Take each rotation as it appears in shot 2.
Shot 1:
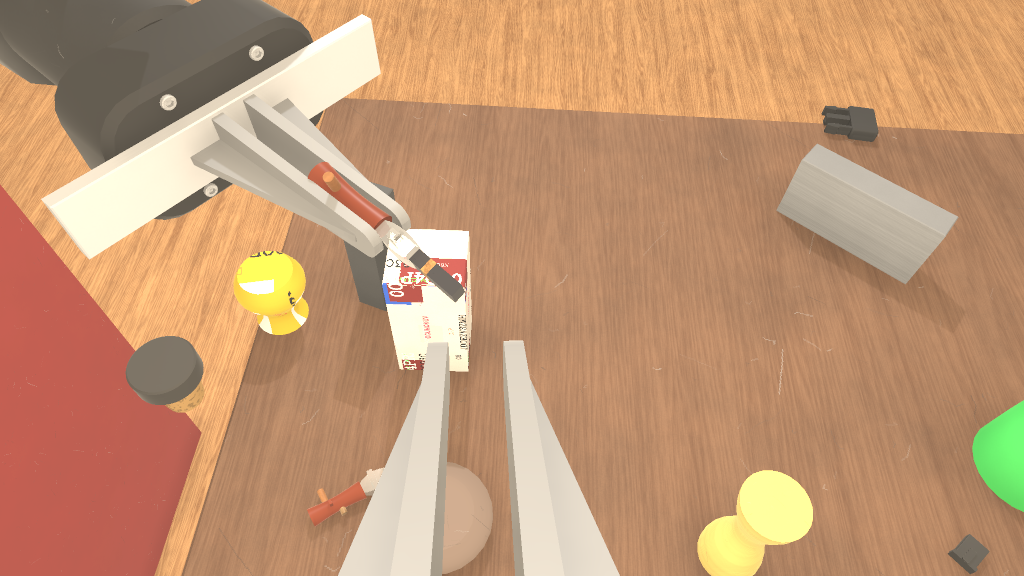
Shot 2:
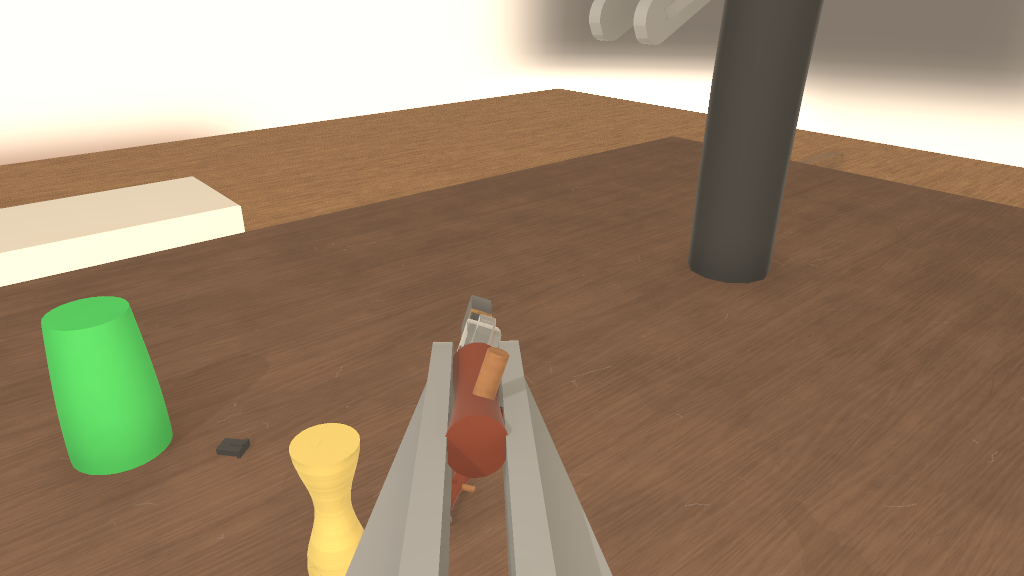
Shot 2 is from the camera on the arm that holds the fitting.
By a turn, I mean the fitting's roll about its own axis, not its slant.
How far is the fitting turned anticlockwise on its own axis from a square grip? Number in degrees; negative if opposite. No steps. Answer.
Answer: -19

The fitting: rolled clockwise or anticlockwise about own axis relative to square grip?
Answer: clockwise
